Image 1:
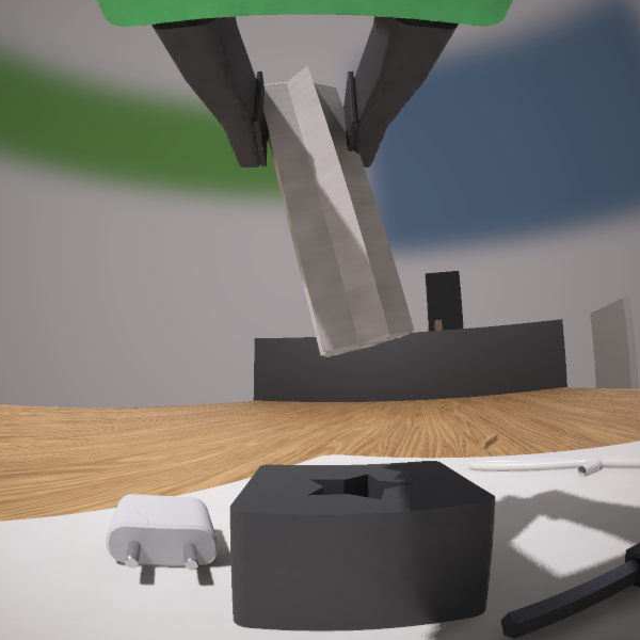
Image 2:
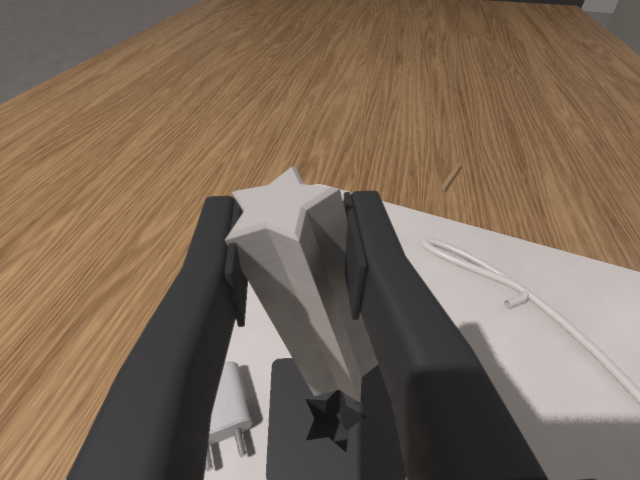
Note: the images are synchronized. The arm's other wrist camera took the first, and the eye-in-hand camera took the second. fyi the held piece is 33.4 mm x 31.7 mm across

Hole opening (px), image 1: (355, 486)
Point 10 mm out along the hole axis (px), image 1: (356, 456)
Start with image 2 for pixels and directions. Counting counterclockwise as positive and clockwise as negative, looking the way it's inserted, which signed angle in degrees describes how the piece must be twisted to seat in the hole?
-2°
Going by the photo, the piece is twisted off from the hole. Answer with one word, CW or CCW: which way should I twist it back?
CW
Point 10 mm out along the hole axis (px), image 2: (333, 410)
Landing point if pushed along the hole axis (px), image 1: (365, 482)
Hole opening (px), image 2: (332, 417)
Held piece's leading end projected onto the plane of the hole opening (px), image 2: (338, 410)
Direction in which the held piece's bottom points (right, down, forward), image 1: [0.23, 0.93, -0.29]
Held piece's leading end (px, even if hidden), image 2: (343, 370)
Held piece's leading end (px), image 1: (364, 346)
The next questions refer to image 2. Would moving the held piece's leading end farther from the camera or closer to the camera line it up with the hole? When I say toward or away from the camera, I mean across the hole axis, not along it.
Closer
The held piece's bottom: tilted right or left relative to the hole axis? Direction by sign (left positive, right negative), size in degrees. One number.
-13
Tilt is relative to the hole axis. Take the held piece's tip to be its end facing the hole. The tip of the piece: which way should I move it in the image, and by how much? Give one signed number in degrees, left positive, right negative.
13°
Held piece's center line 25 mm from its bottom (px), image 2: (332, 342)
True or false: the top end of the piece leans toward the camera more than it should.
True
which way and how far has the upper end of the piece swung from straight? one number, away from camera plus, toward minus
-3°
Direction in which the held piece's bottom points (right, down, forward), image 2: [0.22, 0.69, 0.69]
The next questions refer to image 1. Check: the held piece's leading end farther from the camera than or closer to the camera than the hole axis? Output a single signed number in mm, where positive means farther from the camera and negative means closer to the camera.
4.1
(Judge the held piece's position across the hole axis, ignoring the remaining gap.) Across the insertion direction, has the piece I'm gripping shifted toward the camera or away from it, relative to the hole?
It has shifted away from the camera.
